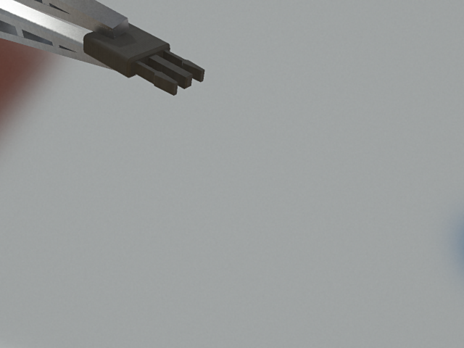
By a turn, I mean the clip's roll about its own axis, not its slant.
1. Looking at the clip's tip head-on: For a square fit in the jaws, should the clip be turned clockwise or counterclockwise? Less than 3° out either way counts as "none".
counterclockwise
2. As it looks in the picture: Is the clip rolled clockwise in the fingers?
yes
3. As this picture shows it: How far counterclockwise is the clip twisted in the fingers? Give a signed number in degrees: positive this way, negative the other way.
-10
